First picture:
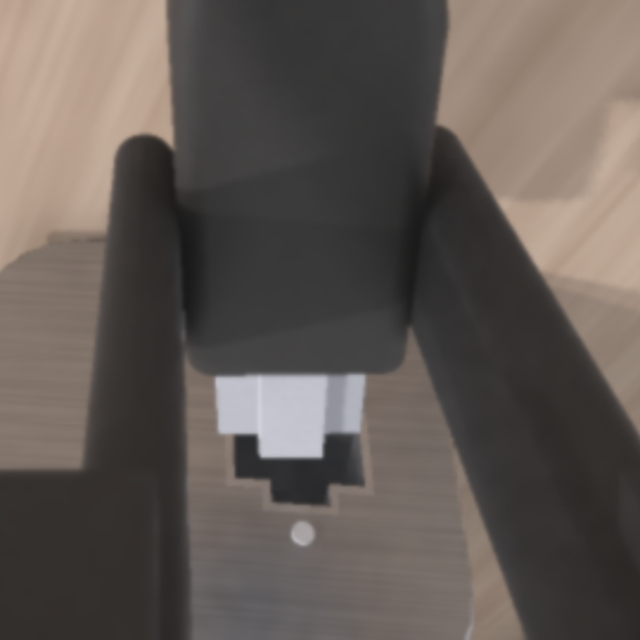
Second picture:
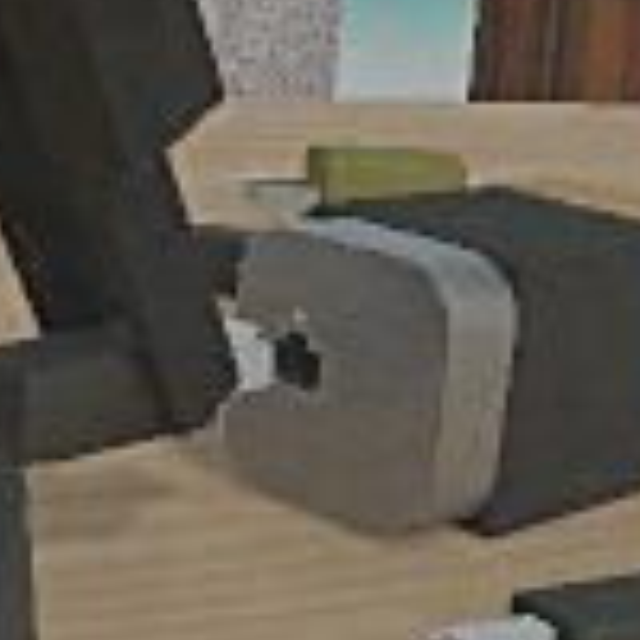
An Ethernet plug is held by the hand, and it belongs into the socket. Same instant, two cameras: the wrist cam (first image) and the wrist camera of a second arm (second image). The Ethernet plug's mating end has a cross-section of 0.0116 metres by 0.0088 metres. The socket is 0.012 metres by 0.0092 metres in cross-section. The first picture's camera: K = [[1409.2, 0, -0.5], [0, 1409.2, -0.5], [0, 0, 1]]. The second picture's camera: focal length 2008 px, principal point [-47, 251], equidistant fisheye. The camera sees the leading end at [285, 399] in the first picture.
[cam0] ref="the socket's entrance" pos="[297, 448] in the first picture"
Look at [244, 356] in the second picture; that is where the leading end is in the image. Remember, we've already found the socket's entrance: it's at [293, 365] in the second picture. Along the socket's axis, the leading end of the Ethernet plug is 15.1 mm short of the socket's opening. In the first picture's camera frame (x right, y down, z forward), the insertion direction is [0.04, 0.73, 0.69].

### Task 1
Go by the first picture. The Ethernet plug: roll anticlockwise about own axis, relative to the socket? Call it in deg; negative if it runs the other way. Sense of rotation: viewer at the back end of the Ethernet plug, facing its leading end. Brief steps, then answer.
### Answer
Across its leading end, its midline runs from [216, 400] to [354, 399]
Matched to the socket, that would run from [216, 398] to [354, 401]
So it's rolled about 2° anticlockwise
=> 2

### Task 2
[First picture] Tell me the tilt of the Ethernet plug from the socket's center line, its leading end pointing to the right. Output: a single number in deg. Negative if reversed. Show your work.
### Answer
Leading end at [285, 399]
30 mm back along its center line: [292, 174]
If it were straight, that would be at [327, 175]
The difference has a component of 34.7 px to the left
At about 14.46 px/mm, that's 34.7 / 14.46 = 2.4 mm
Its back end leans asin(2.4 / 30) = 5° that way, so its leading end points to the right
=> 5

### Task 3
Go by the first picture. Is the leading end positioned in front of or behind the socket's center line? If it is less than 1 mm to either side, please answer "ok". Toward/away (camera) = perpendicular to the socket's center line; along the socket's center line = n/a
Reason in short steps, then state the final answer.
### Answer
The first picture: leading end at [285, 399], socket at [297, 448]
The second picture: leading end at [244, 356], socket at [293, 365]
Let g be the gap along the axis, d the offset away from the first picture's camera, and s the offset to the right in the first picture
s ≈ -1.8 mm
In the first picture it looks 3.6 mm out along the axis: 0.5 g + 0.87 d + 0.01 s = 3.6
In the second picture it looks -2.7 mm across the axis (down is positive): 0.82 d - 0.57 s = -2.7
Solving: g = 15.1 mm, d = -4.5 mm
=> In front

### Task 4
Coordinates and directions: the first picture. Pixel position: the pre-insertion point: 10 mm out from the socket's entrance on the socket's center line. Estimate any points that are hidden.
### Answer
[308, 391]

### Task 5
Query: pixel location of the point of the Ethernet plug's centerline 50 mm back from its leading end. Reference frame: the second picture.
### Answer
[19, 404]

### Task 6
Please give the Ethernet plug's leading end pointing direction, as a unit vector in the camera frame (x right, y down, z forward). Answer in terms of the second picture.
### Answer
[0.74, -0.10, 0.67]

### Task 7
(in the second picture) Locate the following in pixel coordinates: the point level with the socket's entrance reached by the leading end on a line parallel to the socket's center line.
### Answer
[308, 346]

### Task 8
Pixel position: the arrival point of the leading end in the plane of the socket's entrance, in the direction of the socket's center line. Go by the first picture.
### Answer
[269, 486]

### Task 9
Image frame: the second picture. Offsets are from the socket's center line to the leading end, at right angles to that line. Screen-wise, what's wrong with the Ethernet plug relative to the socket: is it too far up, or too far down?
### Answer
It's too far up on the screen.

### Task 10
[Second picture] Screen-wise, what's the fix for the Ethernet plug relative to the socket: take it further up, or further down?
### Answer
Take it further down on the screen.
